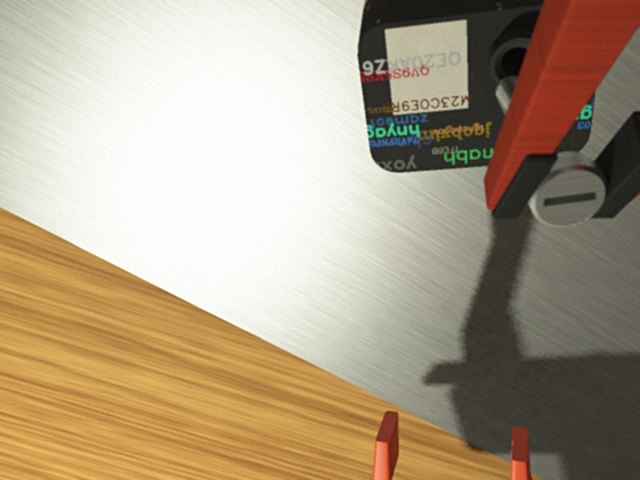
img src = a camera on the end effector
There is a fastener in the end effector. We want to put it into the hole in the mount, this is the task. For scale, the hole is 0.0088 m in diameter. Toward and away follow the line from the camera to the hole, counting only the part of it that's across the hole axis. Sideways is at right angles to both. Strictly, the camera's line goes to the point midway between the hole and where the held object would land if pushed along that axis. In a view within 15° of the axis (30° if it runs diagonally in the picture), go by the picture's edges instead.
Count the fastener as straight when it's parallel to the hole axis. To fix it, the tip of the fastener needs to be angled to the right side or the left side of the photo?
It needs to be angled to the right side.
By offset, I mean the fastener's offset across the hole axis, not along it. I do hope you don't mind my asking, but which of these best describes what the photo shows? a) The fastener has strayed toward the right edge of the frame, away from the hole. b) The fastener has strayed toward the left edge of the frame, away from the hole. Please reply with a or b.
b
